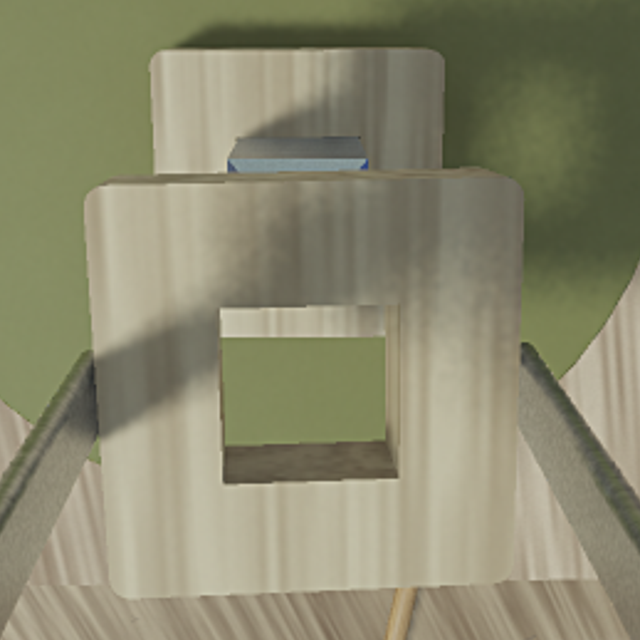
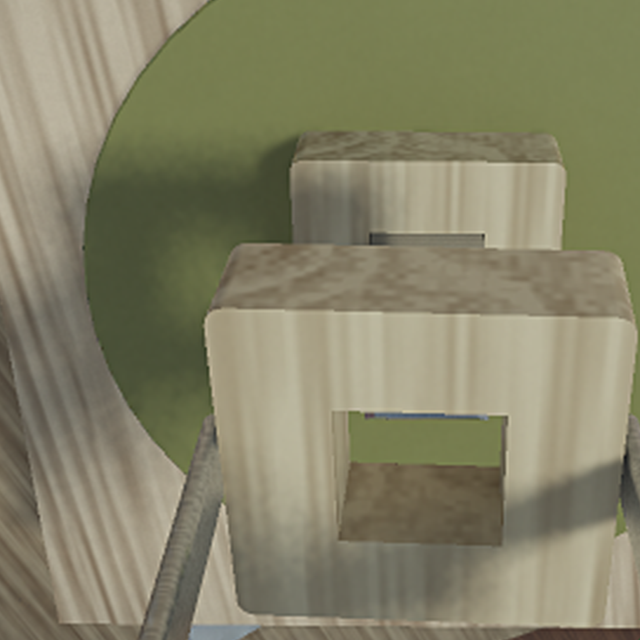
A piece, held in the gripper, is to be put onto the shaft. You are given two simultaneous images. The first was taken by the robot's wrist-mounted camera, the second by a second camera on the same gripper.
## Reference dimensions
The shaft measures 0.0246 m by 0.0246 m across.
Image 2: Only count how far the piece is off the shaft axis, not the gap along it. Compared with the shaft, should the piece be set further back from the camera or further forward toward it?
Further back

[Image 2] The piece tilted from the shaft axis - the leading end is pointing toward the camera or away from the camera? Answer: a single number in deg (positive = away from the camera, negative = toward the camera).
-3

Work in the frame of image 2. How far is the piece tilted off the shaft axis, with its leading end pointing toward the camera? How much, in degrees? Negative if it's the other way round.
+3
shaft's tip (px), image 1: [298, 230]
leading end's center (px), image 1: [304, 365]
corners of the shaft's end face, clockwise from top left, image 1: [238, 172], [357, 171], [356, 287], [241, 288]
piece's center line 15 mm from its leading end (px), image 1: [308, 390]
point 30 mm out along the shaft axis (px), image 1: [298, 266]
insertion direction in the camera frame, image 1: [-0.02, -0.31, 0.95]
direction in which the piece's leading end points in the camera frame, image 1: [-0.06, -0.26, 0.96]
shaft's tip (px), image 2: [427, 373]
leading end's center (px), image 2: [424, 404]
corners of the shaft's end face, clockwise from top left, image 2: [373, 327], [482, 328], [478, 418], [374, 417]
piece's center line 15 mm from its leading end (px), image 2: [420, 466]
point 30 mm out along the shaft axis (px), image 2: [428, 471]
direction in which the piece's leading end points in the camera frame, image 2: [0.05, -0.49, 0.87]
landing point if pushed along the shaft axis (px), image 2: [424, 306]
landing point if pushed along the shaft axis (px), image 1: [303, 313]
